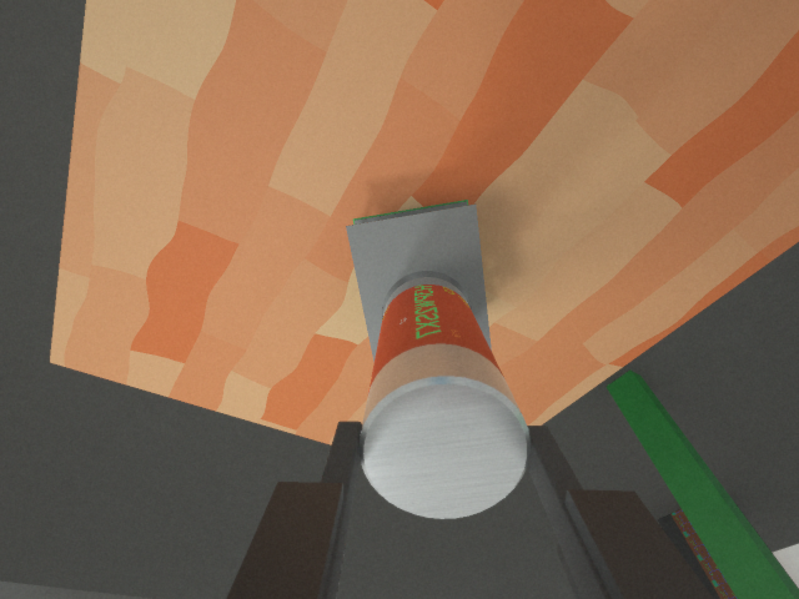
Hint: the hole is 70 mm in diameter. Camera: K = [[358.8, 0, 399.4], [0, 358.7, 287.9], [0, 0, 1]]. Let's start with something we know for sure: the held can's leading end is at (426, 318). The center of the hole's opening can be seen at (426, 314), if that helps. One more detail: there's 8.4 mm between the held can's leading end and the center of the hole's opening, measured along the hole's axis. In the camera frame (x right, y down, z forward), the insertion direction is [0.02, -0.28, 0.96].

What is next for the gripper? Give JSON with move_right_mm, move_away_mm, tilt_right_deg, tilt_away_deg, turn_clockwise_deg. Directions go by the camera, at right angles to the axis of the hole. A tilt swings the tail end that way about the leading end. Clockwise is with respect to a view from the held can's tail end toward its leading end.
{"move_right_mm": 0.3, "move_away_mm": 0.2, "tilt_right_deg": 0, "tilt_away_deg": 0, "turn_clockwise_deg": 0}
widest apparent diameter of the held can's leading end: 81 px
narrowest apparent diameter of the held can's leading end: 75 px
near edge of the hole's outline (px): (420, 271)
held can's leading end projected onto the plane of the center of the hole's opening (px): (426, 314)
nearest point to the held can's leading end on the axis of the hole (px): (427, 318)
